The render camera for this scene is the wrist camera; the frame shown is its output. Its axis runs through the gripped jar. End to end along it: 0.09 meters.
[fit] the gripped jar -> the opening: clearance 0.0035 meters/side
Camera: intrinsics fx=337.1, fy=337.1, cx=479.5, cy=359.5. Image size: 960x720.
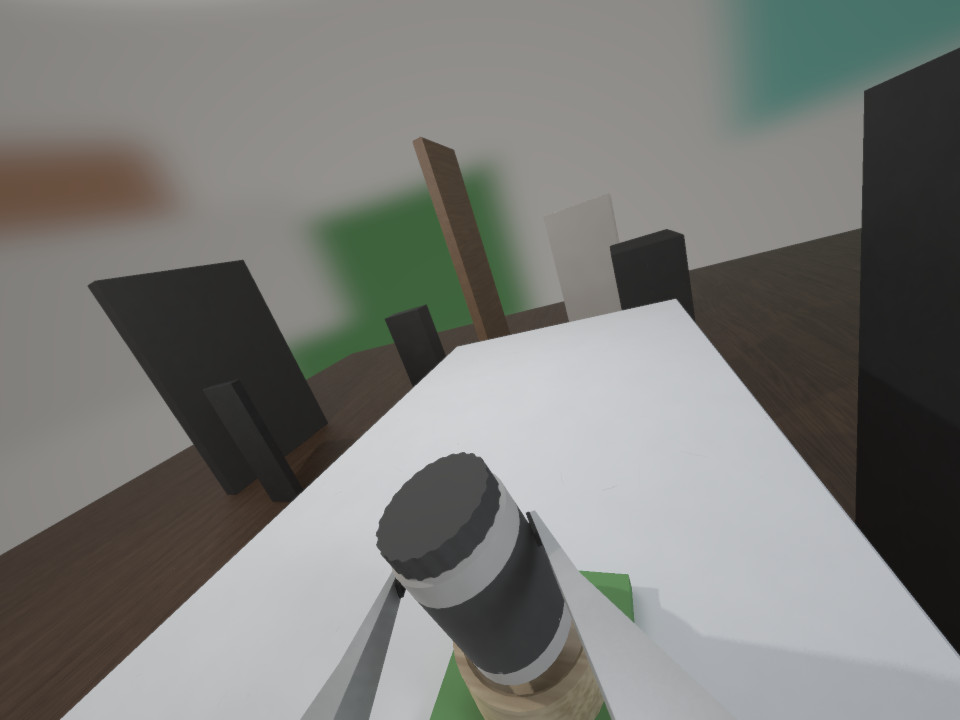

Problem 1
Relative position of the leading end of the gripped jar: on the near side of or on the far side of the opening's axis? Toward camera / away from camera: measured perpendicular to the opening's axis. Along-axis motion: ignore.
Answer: near side
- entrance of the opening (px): (521, 615)
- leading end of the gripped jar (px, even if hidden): (518, 613)
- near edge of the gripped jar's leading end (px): (541, 671)
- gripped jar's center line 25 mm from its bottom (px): (497, 585)
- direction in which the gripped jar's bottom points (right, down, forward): [0.48, 0.82, 0.31]
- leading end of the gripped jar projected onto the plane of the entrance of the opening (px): (523, 626)
